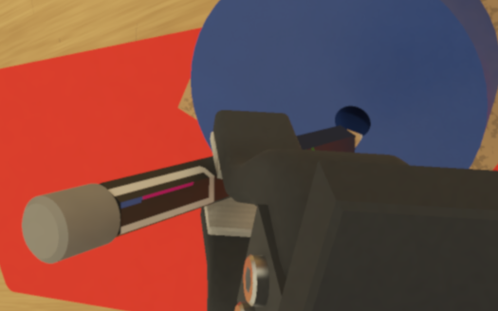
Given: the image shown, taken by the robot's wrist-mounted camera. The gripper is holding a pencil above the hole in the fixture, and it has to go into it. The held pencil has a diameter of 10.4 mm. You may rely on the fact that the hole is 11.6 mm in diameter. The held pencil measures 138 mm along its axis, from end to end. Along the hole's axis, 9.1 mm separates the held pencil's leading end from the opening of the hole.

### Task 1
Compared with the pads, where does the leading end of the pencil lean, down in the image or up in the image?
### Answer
Down

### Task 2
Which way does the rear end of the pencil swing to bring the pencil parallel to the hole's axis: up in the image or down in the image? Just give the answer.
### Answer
Down

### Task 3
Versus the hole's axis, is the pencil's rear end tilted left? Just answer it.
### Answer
Yes

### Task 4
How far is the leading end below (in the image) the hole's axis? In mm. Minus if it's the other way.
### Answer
0.3
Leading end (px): (360, 136)
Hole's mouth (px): (352, 122)
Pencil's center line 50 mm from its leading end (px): (292, 156)
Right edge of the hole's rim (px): (370, 126)
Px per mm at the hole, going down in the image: 2.7
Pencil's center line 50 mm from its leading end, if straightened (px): (310, 203)
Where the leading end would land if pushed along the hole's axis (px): (368, 126)
